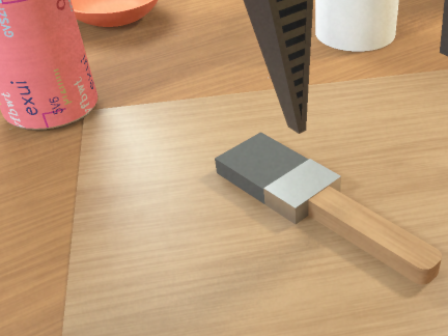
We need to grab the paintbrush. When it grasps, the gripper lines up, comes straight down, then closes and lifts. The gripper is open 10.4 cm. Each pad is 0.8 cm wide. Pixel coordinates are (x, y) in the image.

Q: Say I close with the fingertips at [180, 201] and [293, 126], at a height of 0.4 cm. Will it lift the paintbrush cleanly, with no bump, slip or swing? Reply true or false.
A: true
